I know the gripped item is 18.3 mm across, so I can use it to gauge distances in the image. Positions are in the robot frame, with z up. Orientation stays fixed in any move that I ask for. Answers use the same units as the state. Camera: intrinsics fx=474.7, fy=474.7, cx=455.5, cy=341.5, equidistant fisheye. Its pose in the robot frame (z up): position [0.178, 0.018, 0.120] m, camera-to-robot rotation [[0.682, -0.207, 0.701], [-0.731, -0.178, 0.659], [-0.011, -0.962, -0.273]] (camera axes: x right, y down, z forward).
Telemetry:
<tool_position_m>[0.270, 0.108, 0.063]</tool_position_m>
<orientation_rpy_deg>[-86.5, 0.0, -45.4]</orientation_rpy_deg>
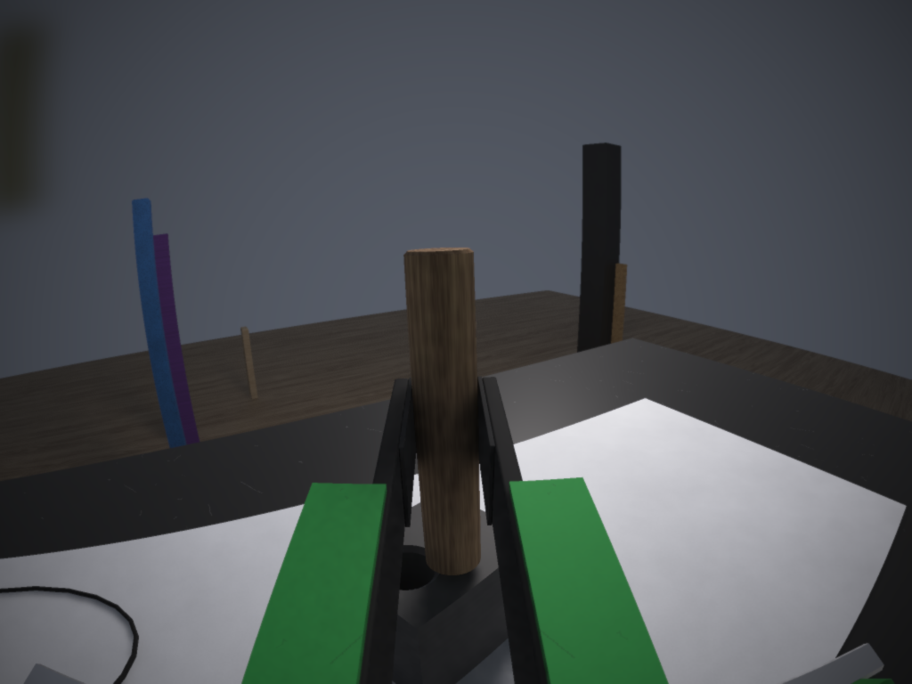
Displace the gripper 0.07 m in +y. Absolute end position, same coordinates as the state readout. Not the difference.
[0.270, 0.178, 0.063]
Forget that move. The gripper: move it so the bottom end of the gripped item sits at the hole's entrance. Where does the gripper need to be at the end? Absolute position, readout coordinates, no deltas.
[0.258, 0.119, 0.060]
